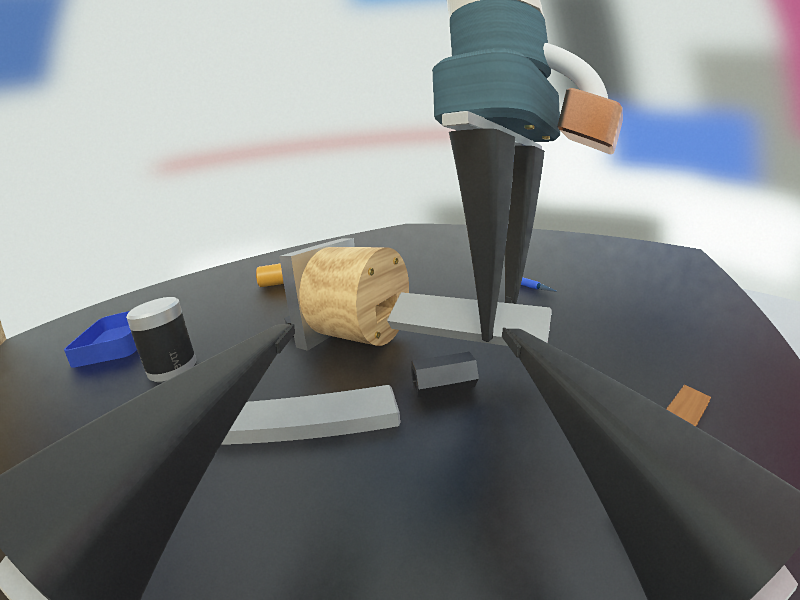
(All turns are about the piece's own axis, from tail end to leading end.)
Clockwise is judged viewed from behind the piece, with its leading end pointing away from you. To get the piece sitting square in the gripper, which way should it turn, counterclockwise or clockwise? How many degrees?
31 degrees clockwise

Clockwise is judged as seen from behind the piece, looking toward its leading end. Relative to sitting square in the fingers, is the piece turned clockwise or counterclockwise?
Counterclockwise

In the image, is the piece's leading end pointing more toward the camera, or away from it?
Away

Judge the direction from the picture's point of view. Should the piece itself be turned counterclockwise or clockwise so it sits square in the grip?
Clockwise

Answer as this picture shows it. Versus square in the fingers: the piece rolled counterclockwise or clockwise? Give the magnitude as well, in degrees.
31 degrees counterclockwise
